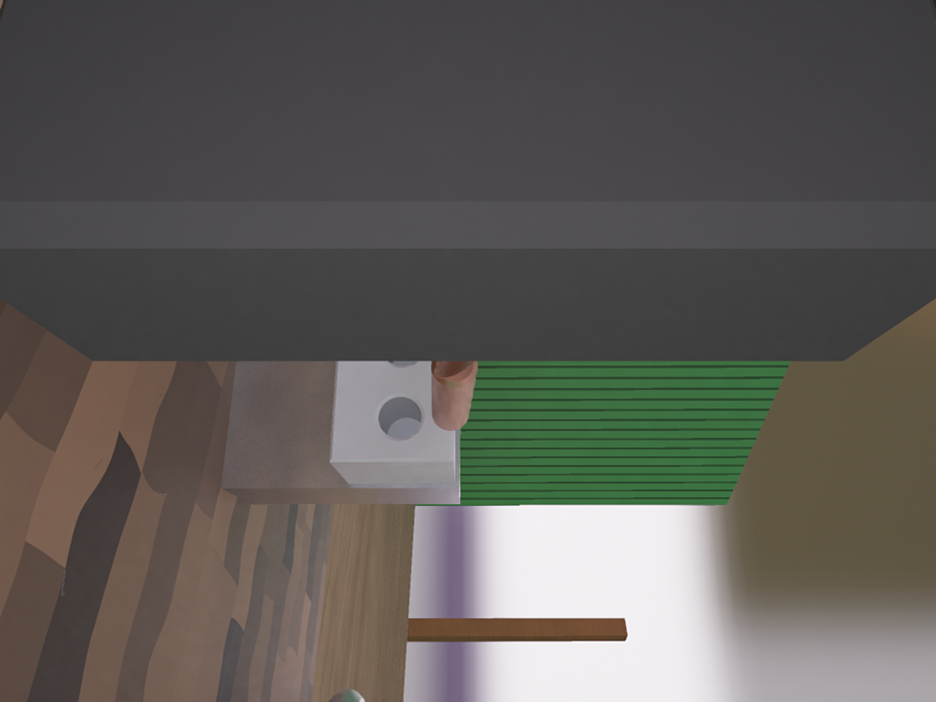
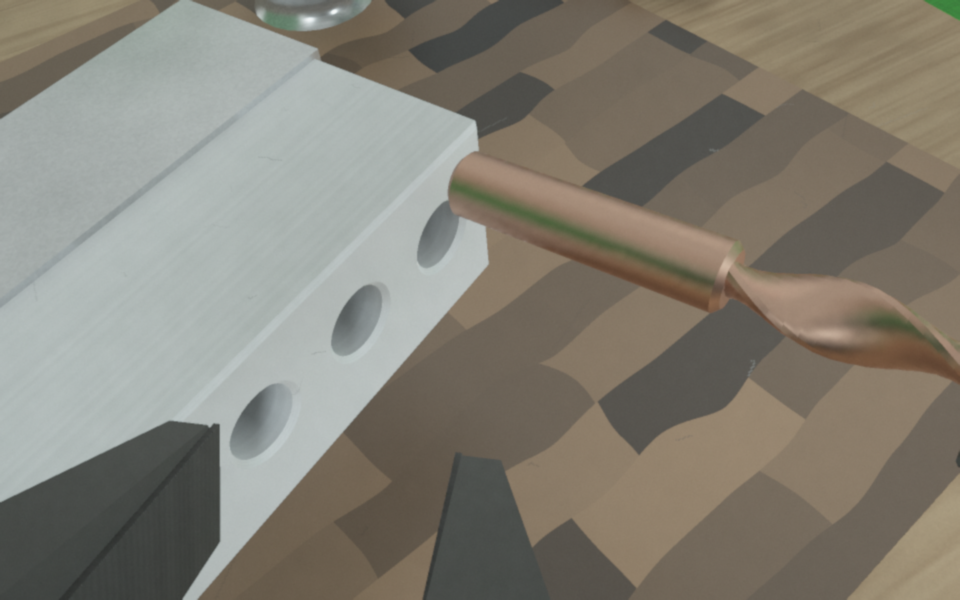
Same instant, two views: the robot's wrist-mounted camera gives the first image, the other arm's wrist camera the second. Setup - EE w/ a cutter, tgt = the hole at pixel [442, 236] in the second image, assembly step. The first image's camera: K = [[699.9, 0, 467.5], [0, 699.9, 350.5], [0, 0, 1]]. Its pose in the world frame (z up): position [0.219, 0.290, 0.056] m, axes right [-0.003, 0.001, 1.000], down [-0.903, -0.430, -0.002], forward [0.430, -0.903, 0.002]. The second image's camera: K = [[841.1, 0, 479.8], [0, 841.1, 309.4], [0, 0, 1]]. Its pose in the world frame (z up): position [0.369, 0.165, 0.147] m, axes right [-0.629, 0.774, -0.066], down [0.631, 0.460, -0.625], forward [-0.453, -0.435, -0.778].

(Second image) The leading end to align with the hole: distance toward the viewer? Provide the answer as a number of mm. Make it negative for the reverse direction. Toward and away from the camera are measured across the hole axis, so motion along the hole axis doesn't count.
-12.1
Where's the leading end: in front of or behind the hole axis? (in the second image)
in front
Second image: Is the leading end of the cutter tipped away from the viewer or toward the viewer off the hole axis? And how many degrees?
away, 1 deg
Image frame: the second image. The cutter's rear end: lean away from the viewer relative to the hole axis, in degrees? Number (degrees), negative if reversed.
-1
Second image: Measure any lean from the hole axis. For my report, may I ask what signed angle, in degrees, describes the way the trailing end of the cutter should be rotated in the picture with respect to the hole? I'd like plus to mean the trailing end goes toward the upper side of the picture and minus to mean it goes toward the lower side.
-2°
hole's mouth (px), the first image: (399, 416)
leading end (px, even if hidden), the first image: (450, 413)
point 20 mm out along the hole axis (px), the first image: (393, 397)
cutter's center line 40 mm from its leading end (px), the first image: (453, 373)
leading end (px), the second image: (463, 181)
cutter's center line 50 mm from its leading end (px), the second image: (751, 286)
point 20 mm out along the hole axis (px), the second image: (534, 279)
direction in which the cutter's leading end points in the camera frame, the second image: [-0.83, -0.36, 0.42]
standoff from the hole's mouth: 5.8 mm
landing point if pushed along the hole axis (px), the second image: (435, 170)
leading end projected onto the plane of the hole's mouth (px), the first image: (450, 418)
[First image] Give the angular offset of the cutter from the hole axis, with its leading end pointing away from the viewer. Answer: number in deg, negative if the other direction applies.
2
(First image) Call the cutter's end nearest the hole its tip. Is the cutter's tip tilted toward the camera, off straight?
No.
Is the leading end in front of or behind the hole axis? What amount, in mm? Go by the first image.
in front, 4.1 mm
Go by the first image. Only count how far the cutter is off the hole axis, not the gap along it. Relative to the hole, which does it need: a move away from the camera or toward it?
away
